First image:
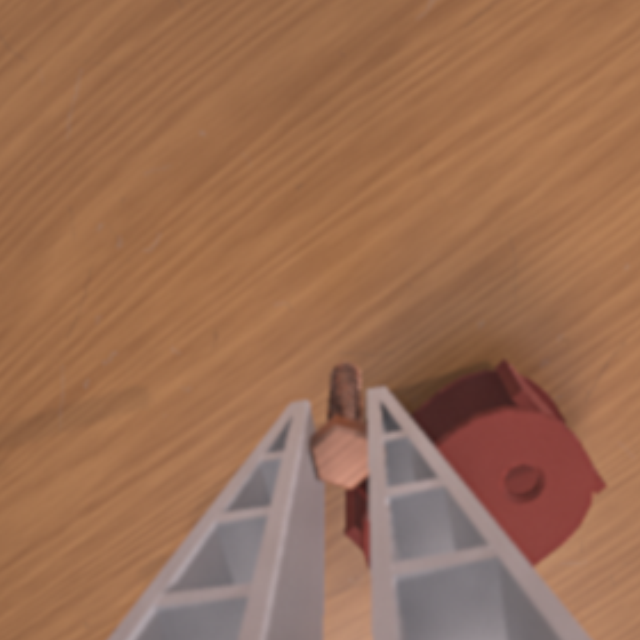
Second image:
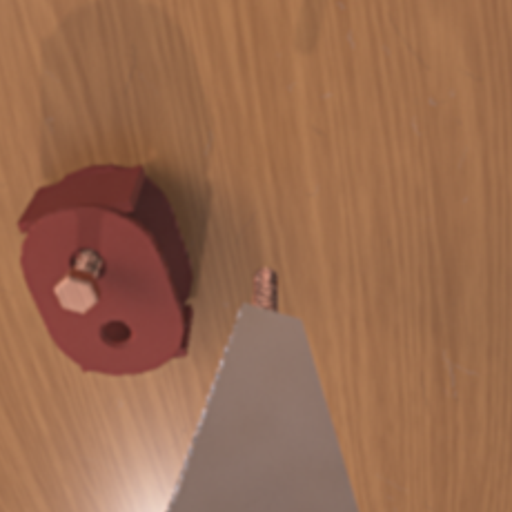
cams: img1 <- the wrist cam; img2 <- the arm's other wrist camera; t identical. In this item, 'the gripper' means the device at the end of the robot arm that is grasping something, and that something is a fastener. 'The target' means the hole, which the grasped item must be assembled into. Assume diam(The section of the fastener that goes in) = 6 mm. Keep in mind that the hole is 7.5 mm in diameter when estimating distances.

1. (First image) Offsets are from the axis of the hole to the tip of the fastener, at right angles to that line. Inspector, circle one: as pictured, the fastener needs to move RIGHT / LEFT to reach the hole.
Right

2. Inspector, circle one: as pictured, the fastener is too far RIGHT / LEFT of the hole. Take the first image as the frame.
Left

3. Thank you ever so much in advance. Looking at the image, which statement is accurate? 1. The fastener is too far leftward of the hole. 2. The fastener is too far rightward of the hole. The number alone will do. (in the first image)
1

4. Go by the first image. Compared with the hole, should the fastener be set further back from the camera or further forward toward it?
Further back

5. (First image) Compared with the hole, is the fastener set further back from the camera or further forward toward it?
Further forward

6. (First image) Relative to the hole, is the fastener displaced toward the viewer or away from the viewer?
Toward the viewer
